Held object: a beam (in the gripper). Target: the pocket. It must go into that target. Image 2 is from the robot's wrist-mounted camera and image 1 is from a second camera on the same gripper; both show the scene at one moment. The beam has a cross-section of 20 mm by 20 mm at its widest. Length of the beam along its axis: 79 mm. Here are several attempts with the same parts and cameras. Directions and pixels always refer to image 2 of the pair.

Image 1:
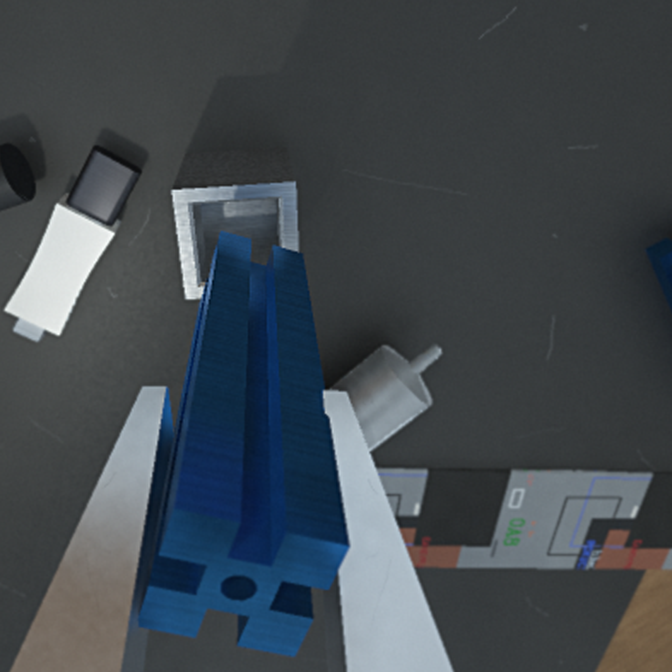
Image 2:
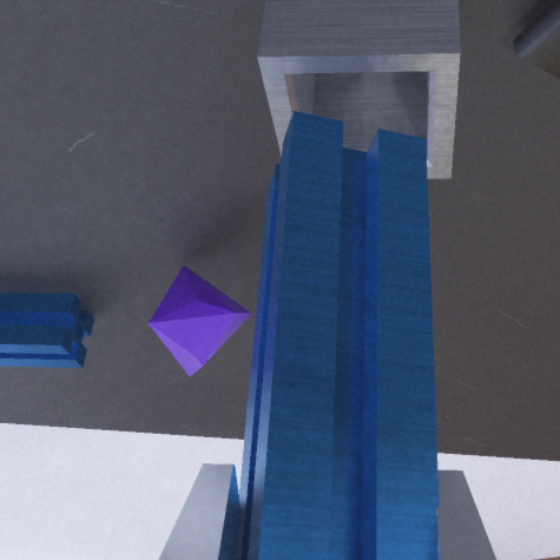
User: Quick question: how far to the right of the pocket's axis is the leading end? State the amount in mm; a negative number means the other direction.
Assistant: -3.0
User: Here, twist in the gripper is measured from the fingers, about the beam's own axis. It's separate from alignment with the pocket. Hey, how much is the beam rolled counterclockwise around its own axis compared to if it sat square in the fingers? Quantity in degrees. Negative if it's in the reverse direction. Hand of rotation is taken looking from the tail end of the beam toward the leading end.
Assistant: -15
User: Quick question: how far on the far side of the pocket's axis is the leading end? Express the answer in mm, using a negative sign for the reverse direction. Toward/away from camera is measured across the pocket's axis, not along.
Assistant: -4.0
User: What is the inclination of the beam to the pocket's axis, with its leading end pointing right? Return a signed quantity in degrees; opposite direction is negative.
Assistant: -1
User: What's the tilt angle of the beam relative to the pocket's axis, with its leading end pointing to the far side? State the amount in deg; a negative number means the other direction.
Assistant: 0
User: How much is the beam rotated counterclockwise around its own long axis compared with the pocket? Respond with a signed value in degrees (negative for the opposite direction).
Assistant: -20
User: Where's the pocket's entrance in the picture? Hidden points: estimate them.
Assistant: (363, 123)
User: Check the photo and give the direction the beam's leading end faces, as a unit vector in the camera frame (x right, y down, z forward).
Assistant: [0.02, -0.87, 0.49]

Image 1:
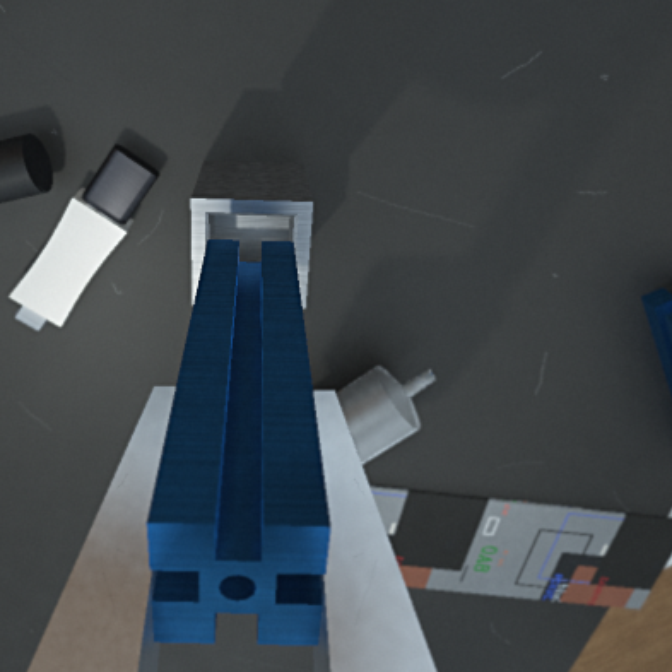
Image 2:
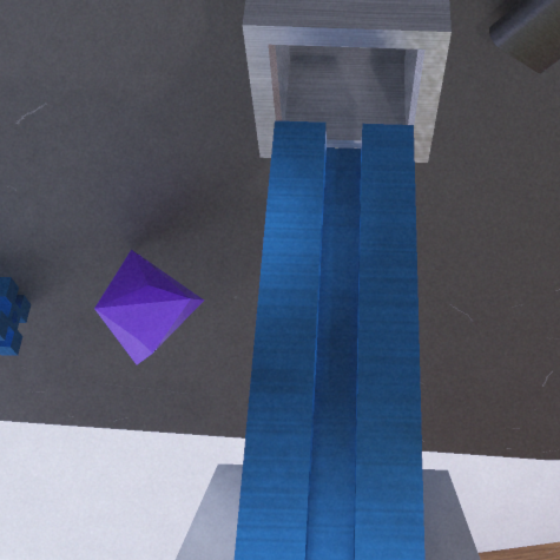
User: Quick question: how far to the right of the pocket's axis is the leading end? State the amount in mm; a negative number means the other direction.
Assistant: 0.0
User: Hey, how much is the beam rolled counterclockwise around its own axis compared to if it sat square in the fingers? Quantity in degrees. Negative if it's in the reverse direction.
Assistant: 0
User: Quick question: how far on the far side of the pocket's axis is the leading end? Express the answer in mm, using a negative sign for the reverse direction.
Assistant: 0.0
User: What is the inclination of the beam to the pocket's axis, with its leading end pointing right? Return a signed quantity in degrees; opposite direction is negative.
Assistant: 0
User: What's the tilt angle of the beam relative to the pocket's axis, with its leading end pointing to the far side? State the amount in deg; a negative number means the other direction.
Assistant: 0
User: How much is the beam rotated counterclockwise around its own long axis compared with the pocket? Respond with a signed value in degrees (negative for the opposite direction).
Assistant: 0
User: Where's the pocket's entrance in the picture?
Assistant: (345, 101)
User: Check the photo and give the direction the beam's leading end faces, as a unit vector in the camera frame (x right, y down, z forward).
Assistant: [0.02, -0.87, 0.49]

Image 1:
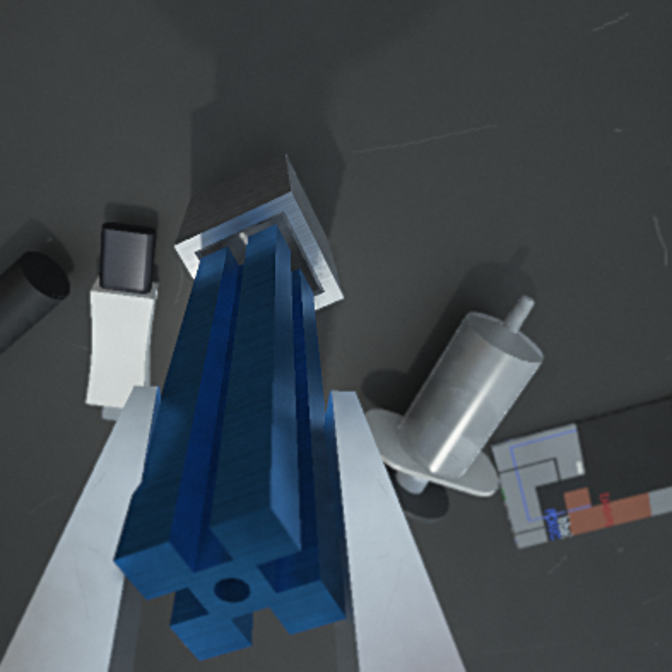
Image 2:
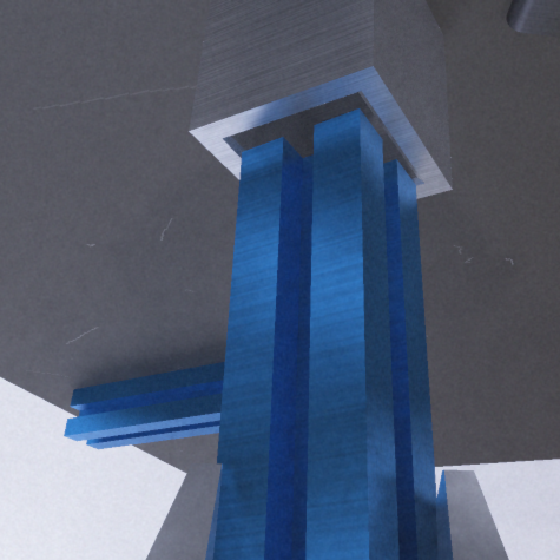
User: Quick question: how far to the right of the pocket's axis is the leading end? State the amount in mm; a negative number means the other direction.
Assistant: 0.8
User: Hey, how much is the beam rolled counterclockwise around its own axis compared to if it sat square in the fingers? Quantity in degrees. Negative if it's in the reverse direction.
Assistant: 29
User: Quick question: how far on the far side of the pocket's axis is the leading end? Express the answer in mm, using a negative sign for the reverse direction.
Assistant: -0.2
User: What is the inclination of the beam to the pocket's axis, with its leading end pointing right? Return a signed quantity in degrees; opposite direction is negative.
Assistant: -2
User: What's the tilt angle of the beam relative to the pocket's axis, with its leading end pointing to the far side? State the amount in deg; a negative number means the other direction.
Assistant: 1
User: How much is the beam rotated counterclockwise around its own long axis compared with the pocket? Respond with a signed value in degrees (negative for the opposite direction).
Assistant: 1
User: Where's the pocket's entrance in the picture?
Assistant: (327, 161)
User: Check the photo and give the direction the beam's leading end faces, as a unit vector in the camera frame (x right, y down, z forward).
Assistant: [-0.01, -0.87, 0.50]

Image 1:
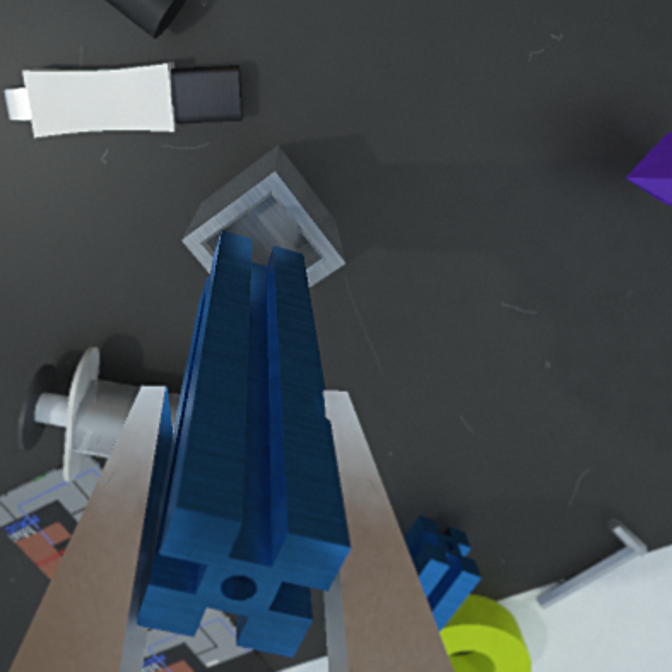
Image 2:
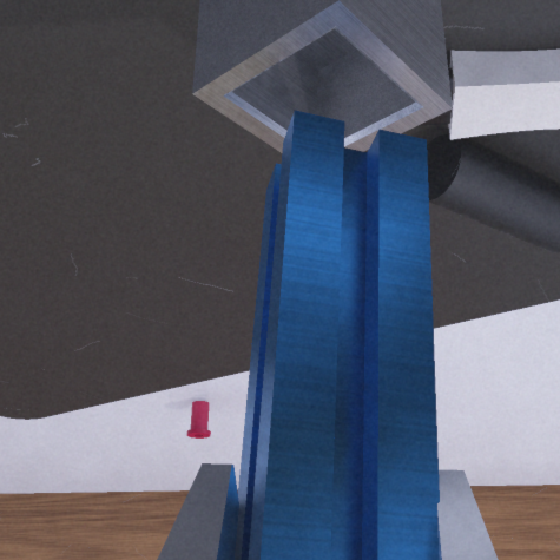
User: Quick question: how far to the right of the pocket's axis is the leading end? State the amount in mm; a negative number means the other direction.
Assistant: 2.5
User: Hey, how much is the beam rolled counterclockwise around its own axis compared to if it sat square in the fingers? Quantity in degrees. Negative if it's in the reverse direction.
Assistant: -16
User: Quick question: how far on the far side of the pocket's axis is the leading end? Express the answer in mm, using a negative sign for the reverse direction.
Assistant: -1.6
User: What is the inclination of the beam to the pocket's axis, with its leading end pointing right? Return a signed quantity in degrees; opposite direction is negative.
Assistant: 3
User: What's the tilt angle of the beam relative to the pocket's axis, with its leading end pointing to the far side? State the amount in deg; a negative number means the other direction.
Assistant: 3
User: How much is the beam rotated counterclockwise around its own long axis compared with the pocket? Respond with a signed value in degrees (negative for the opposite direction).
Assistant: 35
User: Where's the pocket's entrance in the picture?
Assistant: (325, 101)
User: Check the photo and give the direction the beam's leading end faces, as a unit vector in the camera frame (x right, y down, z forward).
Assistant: [0.02, -0.87, 0.49]

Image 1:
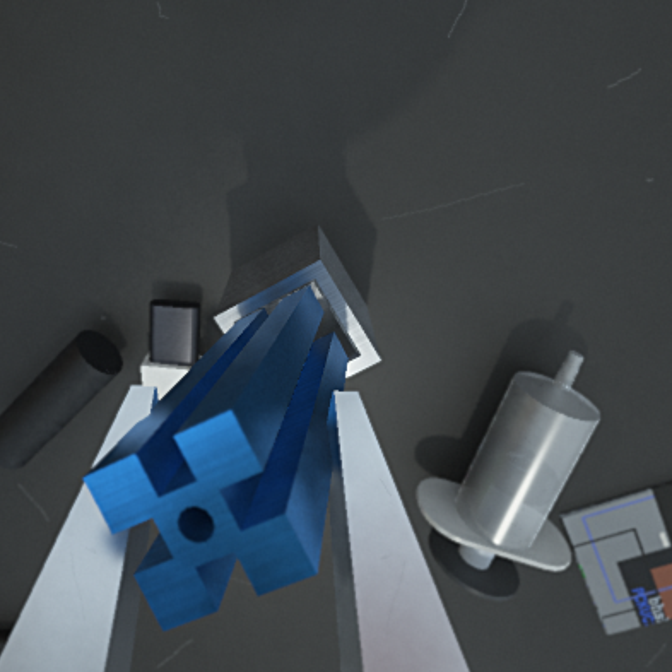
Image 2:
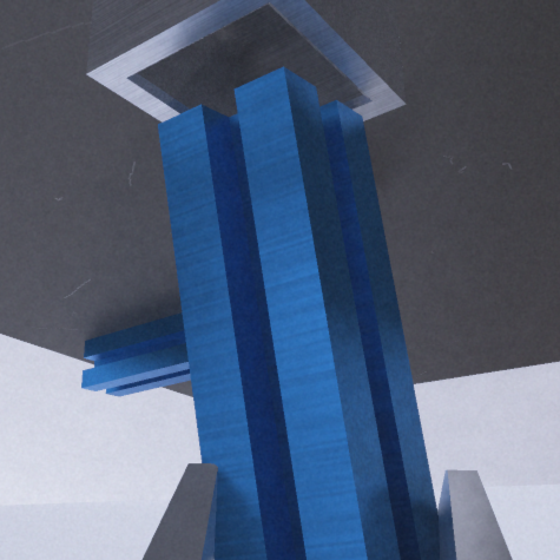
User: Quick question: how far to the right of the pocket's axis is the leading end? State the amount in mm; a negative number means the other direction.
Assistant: 1.3
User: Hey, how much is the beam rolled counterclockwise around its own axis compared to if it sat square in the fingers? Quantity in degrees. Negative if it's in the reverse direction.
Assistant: 30
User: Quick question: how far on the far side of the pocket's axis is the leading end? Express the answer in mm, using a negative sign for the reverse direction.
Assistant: 1.5
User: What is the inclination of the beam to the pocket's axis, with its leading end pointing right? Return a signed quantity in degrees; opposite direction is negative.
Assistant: -8
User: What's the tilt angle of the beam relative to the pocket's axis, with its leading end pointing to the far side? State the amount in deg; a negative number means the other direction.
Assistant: -9
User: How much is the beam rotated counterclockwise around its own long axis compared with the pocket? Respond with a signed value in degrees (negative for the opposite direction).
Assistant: -2
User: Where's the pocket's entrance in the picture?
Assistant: (254, 89)
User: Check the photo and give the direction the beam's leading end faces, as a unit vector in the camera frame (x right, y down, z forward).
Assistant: [-0.17, -0.96, 0.20]

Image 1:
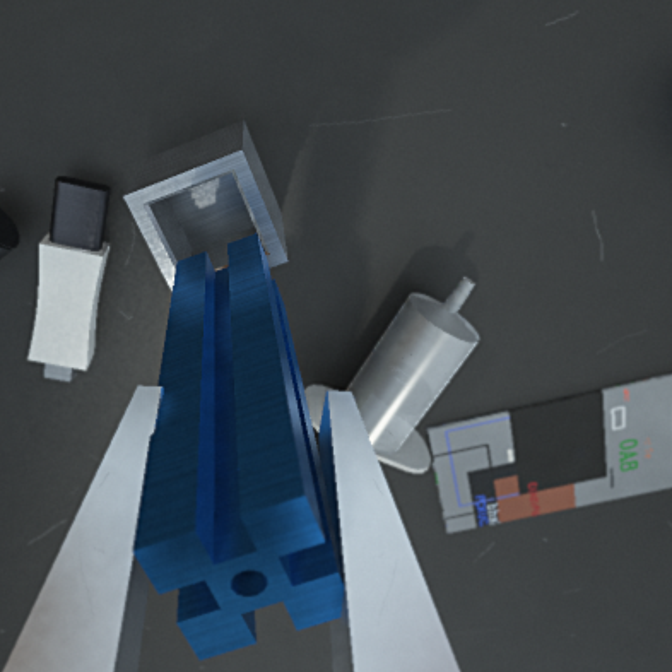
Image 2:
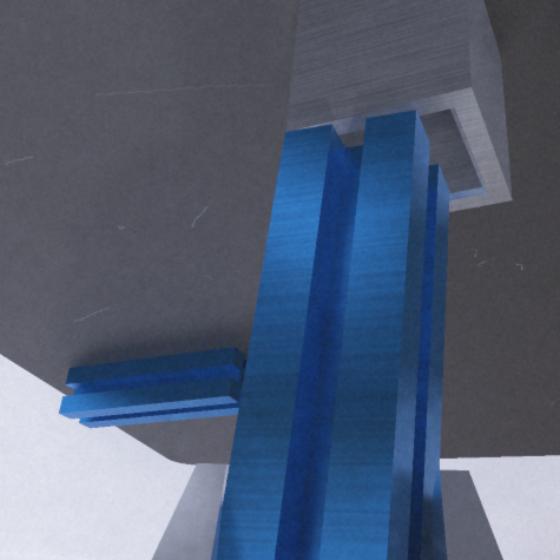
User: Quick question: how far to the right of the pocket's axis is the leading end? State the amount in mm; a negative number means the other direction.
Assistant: -5.6
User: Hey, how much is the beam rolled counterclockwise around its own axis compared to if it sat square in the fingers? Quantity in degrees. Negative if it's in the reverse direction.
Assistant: 21
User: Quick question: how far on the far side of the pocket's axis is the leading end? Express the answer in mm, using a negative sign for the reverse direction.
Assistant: -11.1
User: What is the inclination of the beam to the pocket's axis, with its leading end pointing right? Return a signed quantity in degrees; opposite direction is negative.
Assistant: 3
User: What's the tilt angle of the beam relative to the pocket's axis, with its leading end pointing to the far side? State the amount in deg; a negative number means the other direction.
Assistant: -1
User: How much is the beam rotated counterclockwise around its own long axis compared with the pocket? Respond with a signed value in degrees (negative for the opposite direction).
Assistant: -2
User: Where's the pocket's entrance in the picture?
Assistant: (405, 168)
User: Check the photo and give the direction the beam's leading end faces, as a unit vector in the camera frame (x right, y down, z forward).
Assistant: [0.09, -0.88, 0.46]
